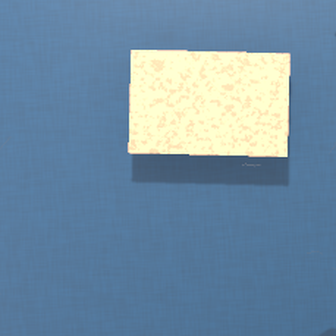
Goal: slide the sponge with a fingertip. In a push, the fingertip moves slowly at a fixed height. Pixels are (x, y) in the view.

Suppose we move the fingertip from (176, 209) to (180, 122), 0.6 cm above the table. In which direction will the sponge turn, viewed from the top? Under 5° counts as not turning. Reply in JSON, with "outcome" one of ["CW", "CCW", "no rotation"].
{"outcome": "CW"}
